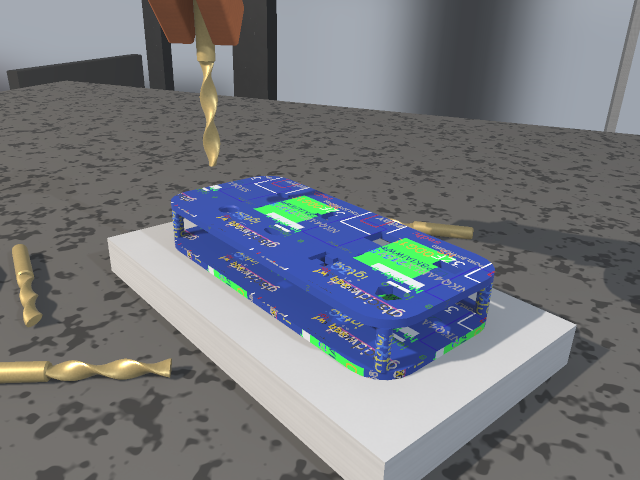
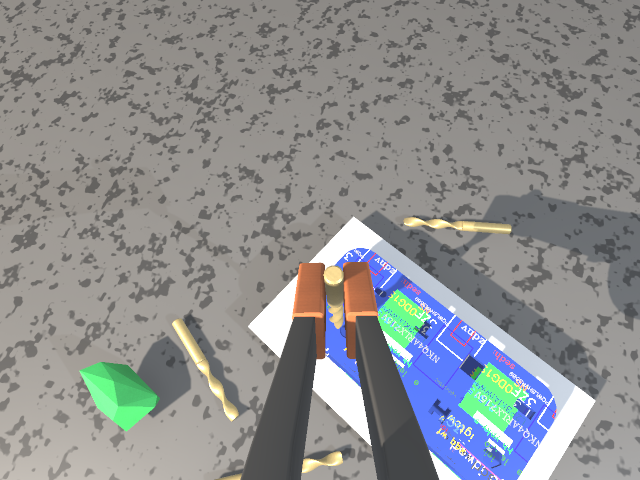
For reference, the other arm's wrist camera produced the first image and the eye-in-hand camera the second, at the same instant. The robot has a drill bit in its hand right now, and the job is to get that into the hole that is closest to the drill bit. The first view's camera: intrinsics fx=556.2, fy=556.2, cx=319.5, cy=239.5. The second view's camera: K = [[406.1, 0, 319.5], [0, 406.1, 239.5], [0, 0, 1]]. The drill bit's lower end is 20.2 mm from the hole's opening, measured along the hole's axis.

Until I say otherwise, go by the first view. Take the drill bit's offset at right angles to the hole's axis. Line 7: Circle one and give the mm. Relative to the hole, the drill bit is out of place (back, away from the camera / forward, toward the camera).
Back, away from the camera, 1.9 mm

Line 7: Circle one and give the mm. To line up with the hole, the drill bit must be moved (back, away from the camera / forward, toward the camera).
Forward, toward the camera, 1.9 mm

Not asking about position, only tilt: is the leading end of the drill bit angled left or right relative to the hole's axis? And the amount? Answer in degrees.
Right, 0.5°
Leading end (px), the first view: (212, 164)
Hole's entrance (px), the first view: (229, 209)
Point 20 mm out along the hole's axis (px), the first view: (227, 165)
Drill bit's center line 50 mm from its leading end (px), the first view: (205, 41)
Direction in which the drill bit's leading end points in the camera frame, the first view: [-0.02, 0.92, 0.40]
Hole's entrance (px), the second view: (347, 330)
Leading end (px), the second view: (336, 322)
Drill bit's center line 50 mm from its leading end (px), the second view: (334, 295)
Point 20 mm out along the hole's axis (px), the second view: (348, 322)
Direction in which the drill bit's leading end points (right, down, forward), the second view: [0.05, 0.41, 0.91]
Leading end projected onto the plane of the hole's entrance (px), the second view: (336, 330)
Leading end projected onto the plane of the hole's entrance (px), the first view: (215, 208)

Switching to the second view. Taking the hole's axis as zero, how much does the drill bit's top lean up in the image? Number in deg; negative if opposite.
0.4
